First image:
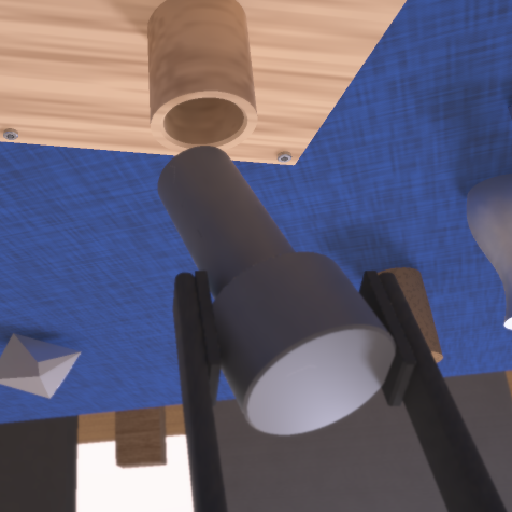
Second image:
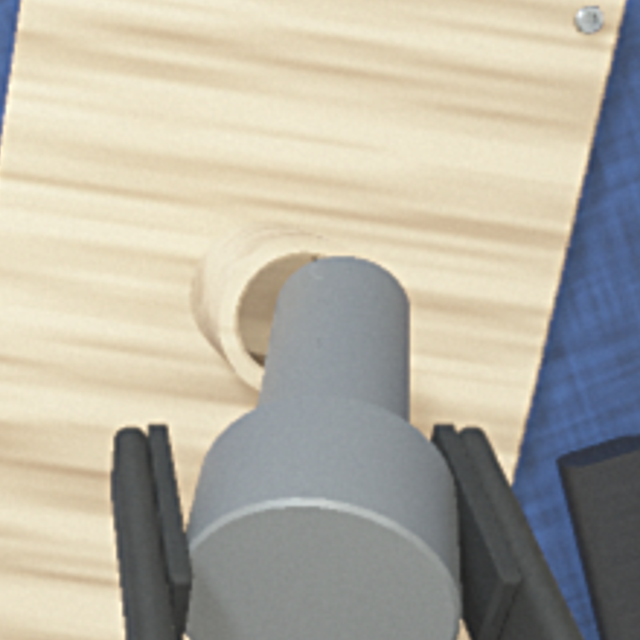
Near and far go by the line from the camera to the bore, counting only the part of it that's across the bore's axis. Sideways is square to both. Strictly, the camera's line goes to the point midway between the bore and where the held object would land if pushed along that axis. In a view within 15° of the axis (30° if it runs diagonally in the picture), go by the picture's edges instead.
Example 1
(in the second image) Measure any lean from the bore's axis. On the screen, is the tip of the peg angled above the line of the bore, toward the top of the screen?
Yes
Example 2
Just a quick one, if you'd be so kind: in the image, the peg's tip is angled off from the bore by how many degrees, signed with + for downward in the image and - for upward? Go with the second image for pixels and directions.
-27°
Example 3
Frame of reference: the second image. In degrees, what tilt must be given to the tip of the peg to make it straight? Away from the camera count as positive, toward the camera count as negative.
-3°
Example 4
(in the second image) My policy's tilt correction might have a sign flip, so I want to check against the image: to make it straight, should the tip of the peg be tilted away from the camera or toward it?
The tip should be tilted toward the camera.
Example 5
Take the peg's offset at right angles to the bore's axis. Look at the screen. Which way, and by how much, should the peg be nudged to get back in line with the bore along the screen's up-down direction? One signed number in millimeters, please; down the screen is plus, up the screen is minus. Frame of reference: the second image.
+3.9 mm
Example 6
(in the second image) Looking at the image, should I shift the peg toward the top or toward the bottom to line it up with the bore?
Shift it toward the bottom of the image.
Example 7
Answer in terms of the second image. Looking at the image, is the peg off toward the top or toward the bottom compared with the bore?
It's off toward the top of the image.
